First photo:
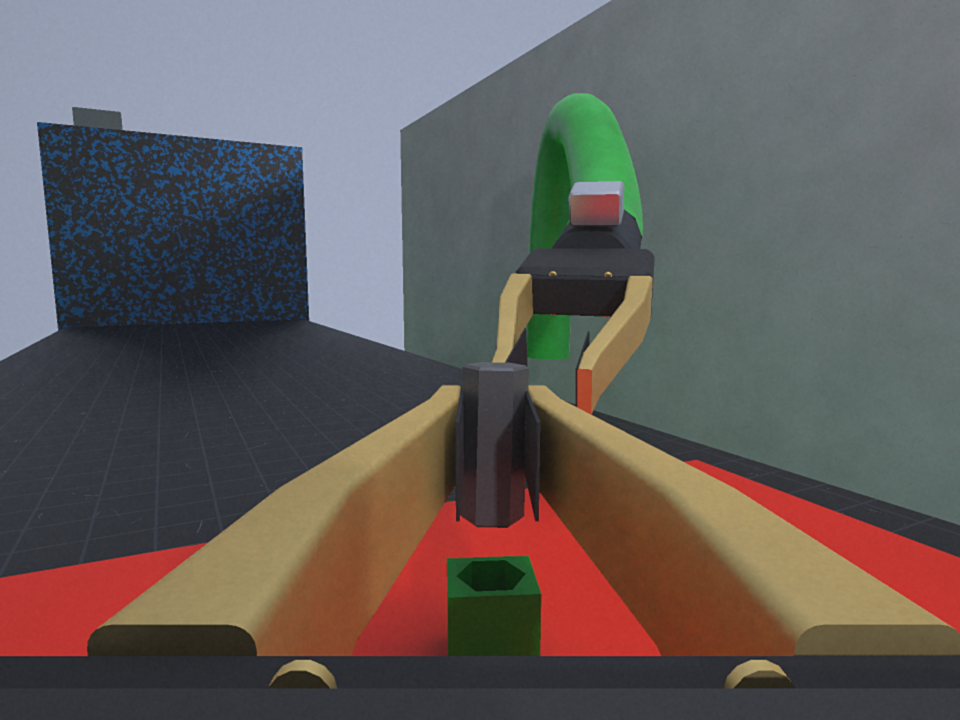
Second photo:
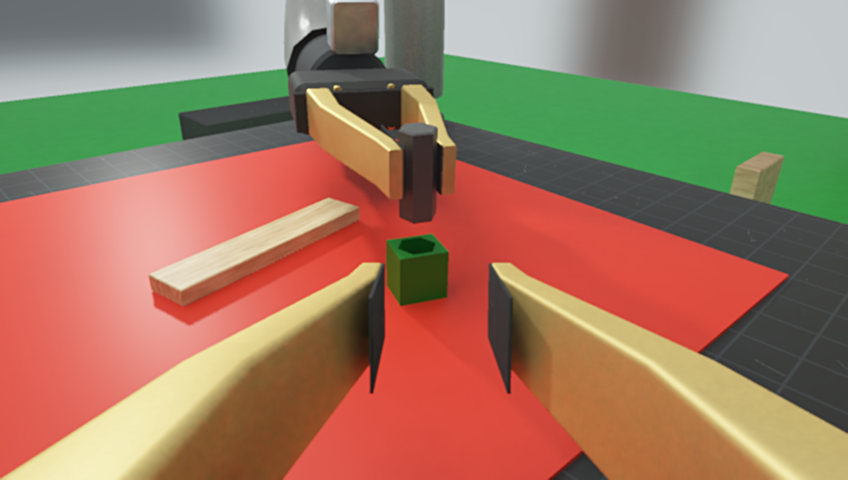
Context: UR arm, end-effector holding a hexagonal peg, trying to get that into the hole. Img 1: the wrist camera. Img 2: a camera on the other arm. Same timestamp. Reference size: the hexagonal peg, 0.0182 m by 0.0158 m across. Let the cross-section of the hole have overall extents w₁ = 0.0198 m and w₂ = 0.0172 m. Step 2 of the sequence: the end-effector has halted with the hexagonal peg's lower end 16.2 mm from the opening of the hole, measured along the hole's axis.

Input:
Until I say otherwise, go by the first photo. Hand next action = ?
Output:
Swing the hexagonal peg's tail end 3 deg toward the viewer, pivoting on its tip. Roll it 4 deg anticlockwise, as seen from its tail end. Shift the hexagonal peg 1.4 mm toward the viewer. Then slide it straight in.
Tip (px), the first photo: (491, 518)
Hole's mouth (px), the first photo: (491, 574)
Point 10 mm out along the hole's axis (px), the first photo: (491, 541)
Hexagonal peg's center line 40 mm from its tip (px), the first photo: (495, 376)
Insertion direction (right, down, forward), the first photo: [0.00, 0.99, 0.14]
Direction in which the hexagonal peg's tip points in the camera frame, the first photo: [-0.02, 1.00, 0.10]
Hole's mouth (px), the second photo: (416, 245)
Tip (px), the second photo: (417, 216)
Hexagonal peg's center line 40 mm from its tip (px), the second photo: (418, 134)
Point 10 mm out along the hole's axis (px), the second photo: (417, 227)
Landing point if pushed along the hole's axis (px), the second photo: (417, 247)
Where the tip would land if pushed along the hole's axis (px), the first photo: (491, 572)
